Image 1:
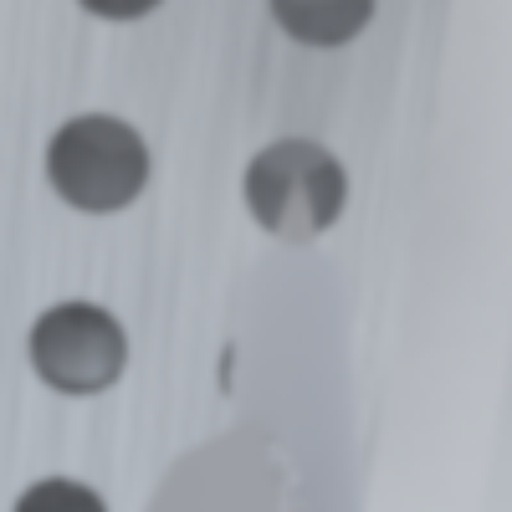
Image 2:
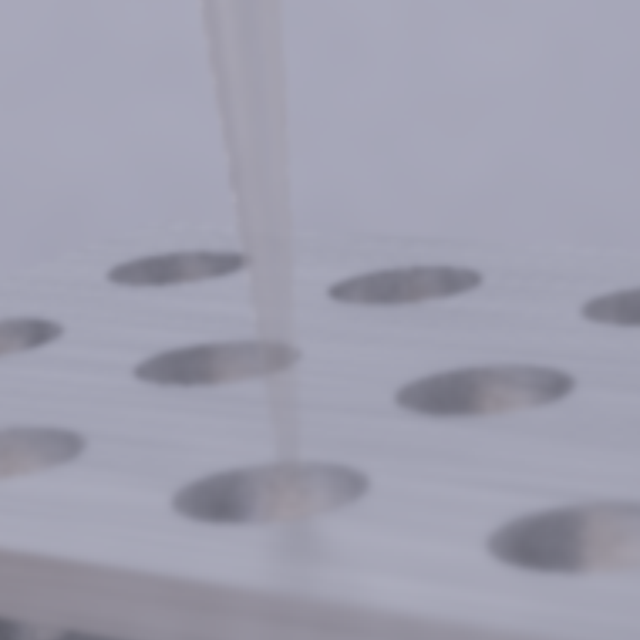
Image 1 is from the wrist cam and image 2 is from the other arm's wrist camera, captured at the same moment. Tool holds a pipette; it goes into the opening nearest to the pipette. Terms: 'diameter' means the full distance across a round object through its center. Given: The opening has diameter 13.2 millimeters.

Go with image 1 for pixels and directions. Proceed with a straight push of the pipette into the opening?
Yes. It's lined up and straight, so guide it straight in.

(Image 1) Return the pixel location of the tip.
[297, 176]

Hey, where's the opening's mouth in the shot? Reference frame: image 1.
[295, 188]

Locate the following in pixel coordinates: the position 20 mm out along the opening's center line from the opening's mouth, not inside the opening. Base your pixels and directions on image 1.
[294, 236]

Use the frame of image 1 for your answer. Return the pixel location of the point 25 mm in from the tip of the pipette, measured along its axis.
[296, 237]

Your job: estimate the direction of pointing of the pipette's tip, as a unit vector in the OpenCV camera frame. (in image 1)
[0.00, -0.40, 0.92]

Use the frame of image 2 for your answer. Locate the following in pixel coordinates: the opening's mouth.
[270, 492]

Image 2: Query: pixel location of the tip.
[291, 478]

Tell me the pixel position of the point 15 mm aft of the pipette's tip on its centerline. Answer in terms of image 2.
[267, 255]

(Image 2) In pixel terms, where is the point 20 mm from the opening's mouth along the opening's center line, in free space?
[238, 194]

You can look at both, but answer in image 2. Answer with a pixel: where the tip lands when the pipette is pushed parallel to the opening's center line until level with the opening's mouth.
[293, 495]

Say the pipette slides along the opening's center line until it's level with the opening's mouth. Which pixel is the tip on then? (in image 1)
[297, 174]
